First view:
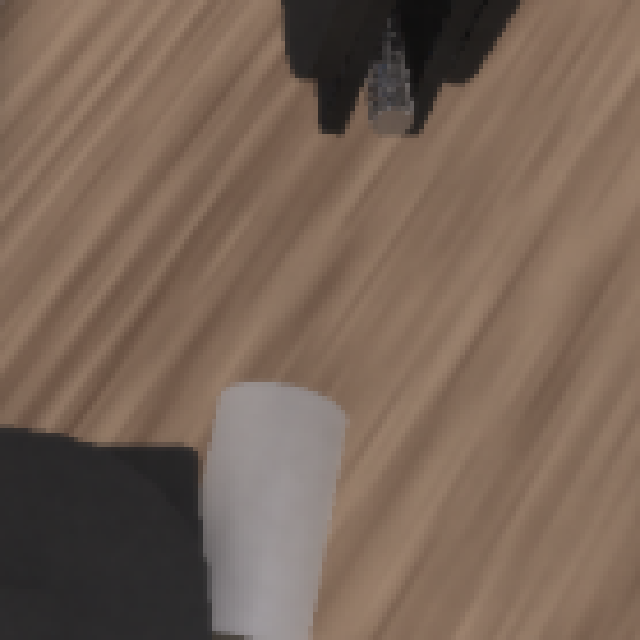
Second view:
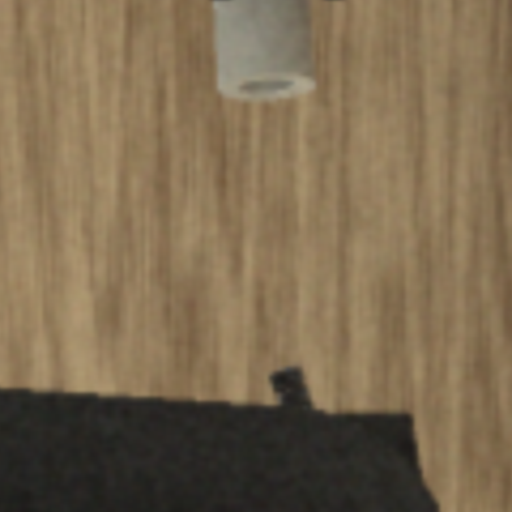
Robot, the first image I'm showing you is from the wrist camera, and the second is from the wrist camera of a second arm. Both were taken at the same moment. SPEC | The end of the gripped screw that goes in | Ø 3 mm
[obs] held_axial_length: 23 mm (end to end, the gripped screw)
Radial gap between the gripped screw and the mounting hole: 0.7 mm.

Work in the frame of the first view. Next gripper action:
Swing the gripped screw's tail end 12.1° right and 11.1° towards the camera, pivoting on its tip. Shift the gripped screw 4 mm left and 1 mm towards the camera. Then slide it straight in.
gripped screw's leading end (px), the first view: [391, 123]
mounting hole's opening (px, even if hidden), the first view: [282, 410]
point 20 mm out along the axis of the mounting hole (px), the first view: [333, 141]
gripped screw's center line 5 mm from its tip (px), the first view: [385, 71]
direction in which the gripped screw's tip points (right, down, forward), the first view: [-0.07, 0.80, -0.60]
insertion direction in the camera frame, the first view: [-0.26, 0.88, -0.40]
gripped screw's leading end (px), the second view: [284, 371]
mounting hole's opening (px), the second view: [267, 87]
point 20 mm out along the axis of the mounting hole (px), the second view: [281, 328]
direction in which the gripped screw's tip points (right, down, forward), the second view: [-0.21, -0.89, 0.41]
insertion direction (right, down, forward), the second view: [0.00, -0.97, 0.24]
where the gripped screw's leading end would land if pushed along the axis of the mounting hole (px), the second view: [268, 99]
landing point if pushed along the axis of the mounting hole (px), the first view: [338, 429]
